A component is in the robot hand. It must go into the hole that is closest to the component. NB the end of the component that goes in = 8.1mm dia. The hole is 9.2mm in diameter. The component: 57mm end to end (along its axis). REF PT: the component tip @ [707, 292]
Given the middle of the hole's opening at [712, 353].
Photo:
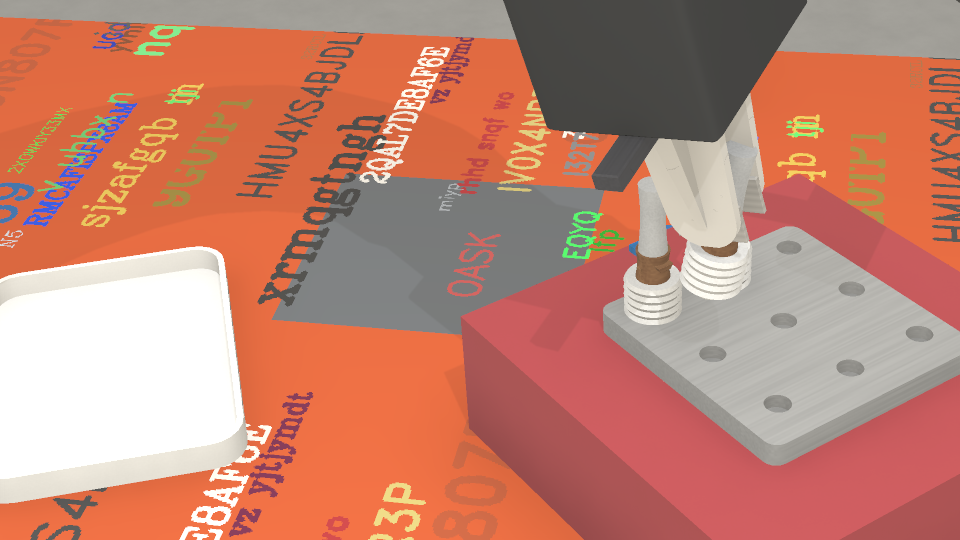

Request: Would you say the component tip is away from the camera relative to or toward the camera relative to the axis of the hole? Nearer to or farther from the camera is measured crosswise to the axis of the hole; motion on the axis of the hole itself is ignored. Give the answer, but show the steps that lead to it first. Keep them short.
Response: Bottom at [707, 292], hole at [712, 353]
Gap along the axis ≈ 28.7 mm
Pushed straight in, it lands at [706, 361]
Its miss has a component of 8.2 px toward the camera
Scale that way ≈ 1.8 px/mm
Offset = 8.2 / 1.8 = 4.6 mm
Answer: Toward
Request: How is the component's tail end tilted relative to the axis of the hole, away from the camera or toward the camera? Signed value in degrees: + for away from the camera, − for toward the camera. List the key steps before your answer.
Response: Bottom at [707, 292]
50 mm back along its center line: [737, 166]
If it were straight, that would be at [711, 162]
The difference has a component of 2.2 px toward the camera
At about 1.66 px/mm, that's 2.2 / 1.66 = 1.3 mm
Its tail end leans asin(1.3 / 50) = 1° that way, so its bottom points away from the camera
Answer: -1
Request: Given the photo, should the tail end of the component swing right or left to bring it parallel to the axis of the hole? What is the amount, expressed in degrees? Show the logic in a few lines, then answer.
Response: Bottom at [707, 292]
50 mm back along its center line: [737, 166]
If it were straight, that would be at [711, 162]
The difference has a component of 26.0 px right
At about 3.24 px/mm, that's 26.0 / 3.24 = 8.0 mm
Its tail end leans asin(8.0 / 50) = 9° that way, so its bottom points left
Answer: 9° left
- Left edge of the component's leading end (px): [696, 290]
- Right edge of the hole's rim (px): [726, 354]
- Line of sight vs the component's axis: 54°
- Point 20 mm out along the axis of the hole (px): [714, 306]
